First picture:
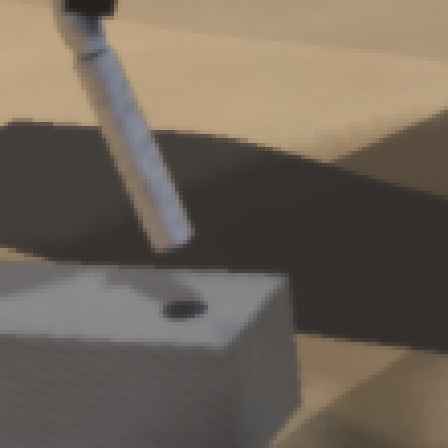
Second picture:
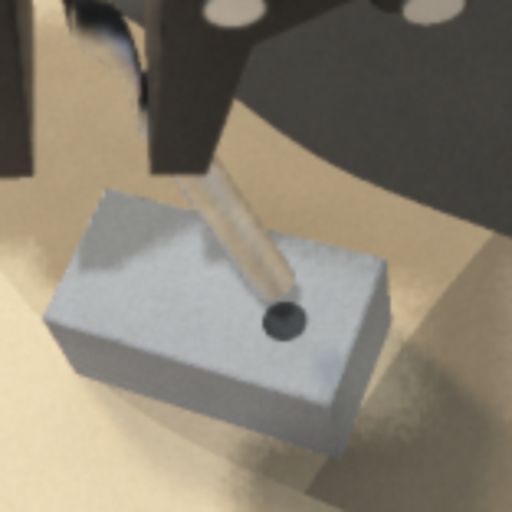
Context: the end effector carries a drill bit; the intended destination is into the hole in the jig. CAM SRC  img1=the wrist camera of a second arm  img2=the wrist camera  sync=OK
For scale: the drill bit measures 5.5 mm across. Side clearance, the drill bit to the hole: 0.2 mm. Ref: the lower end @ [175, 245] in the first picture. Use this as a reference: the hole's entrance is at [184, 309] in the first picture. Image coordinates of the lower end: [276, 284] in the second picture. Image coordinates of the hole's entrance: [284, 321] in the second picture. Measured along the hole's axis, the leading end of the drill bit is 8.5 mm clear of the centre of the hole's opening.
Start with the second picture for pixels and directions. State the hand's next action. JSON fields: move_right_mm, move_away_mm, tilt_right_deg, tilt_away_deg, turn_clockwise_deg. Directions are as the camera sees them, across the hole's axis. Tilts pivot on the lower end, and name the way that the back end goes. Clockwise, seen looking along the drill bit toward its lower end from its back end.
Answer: {"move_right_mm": -0.1, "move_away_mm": -0.8, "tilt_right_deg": 14, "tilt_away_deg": -12, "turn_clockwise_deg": 0}
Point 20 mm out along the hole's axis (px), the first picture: [164, 161]
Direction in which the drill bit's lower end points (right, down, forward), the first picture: [0.37, 0.88, 0.32]
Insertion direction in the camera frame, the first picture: [0.08, 0.88, 0.48]
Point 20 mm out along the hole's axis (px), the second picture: [265, 243]
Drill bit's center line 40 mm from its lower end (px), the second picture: [123, 63]
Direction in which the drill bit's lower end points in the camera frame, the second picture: [0.49, 0.57, 0.66]
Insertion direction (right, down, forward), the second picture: [0.24, 0.48, 0.85]
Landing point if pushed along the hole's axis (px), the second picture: [284, 315]
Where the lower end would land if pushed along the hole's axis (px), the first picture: [183, 307]
